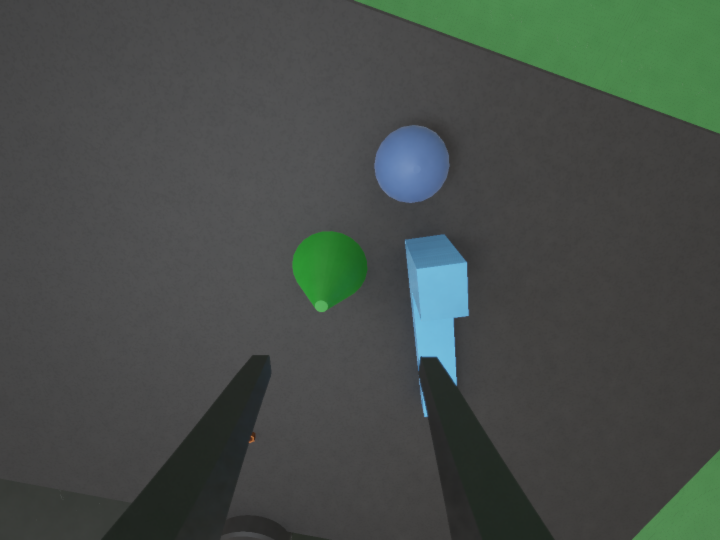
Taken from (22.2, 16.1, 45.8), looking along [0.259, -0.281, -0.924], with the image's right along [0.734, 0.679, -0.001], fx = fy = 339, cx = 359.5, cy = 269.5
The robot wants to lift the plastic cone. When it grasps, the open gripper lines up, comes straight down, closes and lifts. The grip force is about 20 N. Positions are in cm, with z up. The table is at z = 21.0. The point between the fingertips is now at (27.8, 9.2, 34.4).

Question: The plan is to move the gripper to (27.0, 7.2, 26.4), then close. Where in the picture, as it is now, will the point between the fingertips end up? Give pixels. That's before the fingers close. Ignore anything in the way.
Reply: (321, 295)

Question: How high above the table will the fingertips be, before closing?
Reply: 5.4 cm

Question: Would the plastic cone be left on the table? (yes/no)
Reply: no
